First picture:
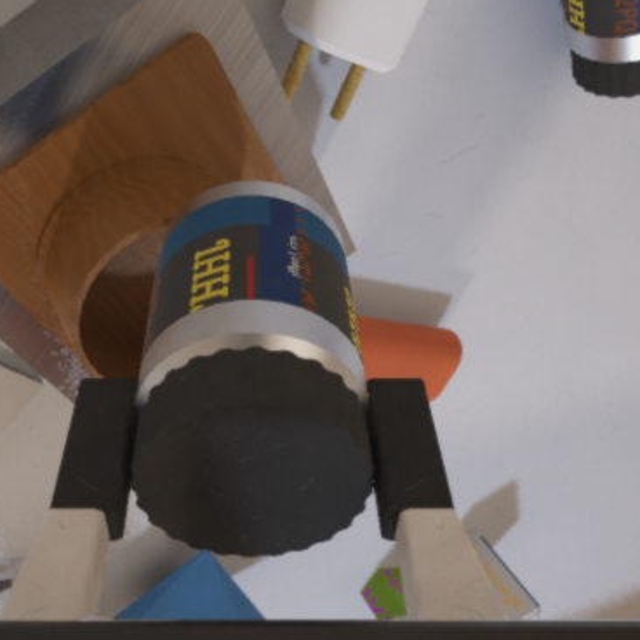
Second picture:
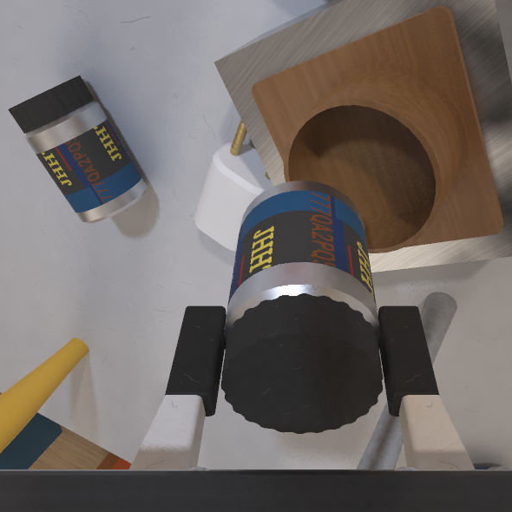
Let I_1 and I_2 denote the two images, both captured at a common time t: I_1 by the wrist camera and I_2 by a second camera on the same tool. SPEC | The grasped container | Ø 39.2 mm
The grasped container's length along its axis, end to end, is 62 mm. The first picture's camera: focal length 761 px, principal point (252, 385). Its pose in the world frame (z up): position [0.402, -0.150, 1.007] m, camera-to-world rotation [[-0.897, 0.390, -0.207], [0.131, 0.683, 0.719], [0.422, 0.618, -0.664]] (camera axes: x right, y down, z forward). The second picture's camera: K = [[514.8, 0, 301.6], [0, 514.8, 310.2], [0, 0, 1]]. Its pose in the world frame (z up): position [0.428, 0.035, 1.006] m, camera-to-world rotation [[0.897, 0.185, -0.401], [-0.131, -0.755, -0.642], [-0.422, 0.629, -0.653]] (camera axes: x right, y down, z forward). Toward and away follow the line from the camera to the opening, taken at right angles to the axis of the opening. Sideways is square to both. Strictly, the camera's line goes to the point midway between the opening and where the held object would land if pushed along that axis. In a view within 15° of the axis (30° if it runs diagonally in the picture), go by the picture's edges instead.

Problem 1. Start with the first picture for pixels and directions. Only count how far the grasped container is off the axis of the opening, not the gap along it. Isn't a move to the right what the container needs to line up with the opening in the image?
No
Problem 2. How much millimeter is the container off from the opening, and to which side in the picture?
20.0 mm to the right
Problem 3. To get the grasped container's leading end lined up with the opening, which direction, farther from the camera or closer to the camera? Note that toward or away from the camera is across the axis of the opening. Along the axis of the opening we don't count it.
farther
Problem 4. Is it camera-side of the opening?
Yes.
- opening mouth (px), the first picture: (179, 313)
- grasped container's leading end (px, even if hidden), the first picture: (252, 259)
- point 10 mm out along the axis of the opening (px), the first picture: (195, 338)
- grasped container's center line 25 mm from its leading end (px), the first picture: (252, 334)
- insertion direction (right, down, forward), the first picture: [-0.42, -0.62, 0.66]
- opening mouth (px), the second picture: (358, 183)
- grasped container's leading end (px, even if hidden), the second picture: (302, 232)
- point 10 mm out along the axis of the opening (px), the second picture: (345, 199)
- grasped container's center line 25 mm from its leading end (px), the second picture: (302, 283)
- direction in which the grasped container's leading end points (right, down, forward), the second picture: [0.00, -0.69, 0.73]
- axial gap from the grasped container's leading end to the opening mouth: 9.2 mm
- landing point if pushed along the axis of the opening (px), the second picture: (313, 217)
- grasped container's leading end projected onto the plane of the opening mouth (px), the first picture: (234, 238)
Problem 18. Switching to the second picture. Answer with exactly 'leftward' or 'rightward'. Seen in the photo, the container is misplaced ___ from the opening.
leftward
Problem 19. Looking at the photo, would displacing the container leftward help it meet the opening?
No
